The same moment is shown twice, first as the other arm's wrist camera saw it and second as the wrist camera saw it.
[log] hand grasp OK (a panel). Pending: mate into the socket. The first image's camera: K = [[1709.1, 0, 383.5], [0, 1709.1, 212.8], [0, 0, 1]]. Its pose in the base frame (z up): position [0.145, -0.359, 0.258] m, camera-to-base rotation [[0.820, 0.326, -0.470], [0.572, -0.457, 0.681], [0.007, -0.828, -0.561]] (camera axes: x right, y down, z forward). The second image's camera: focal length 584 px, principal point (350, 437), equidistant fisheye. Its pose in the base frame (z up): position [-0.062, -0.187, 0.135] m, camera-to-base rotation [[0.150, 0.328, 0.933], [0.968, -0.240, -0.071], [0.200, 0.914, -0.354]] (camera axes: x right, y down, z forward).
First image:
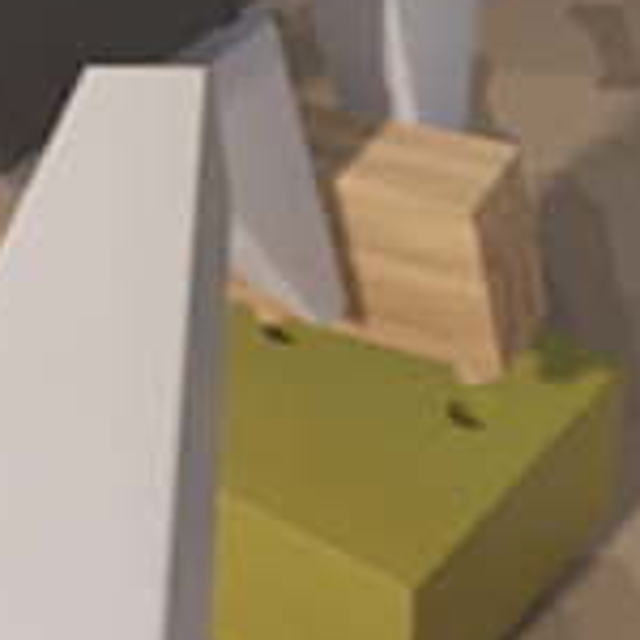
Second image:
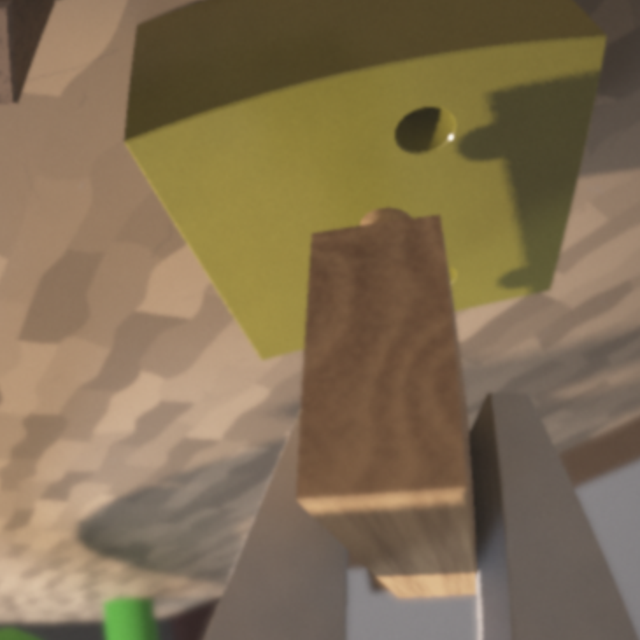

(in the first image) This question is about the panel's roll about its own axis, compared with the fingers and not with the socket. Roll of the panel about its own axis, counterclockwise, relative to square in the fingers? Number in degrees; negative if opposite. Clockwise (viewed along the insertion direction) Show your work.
Across its leading end, its midline runs from (260, 305) to (500, 374)
Square in the fingers, that would run from (281, 284) to (479, 398)
So it's rolled about 14° counterclockwise
So: +14

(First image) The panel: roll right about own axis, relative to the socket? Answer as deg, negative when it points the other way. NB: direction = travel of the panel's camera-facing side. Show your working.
Across its leading end, its midline runs from (260, 305) to (500, 374)
Matched to the socket, that would run from (265, 299) to (494, 382)
So it's rolled about 4° right
So: +4

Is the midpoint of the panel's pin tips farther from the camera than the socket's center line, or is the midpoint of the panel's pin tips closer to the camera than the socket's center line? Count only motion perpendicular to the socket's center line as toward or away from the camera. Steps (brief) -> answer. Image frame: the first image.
The first image: leading end at (375, 338), socket at (377, 367)
The second image: leading end at (408, 306), socket at (431, 216)
Let g be the gap along the axis, d the offset away from the first image's camera, and s the offset to the right in the first image
s ≈ -0.4 mm
In the first image it looks 4.7 mm out along the axis: 0.77 g + 0.63 d = 4.7
In the second image it looks -8.6 mm across the axis (right is positive): 0.92 d + 0.4 s = -8.6
Solving: g = 13.6 mm, d = -9.2 mm
So: closer

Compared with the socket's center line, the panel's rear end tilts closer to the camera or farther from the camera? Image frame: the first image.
closer

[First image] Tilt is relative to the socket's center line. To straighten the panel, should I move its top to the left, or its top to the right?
Top to the right

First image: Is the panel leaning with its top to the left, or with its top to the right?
Top to the left
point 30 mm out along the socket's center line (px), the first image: (378, 224)
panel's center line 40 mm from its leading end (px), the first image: (325, 149)
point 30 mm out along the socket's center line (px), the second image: (486, 368)
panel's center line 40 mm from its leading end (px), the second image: (418, 549)
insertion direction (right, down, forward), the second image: [-0.20, -0.91, 0.35]
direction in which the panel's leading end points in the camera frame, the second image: [0.01, -0.91, 0.41]
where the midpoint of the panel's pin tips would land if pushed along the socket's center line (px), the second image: (389, 244)
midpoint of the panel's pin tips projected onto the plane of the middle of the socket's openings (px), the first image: (375, 403)

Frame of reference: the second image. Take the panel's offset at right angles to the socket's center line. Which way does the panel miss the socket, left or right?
left

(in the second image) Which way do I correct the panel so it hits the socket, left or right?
right

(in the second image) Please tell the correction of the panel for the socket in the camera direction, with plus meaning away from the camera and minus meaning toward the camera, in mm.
-3.8 mm
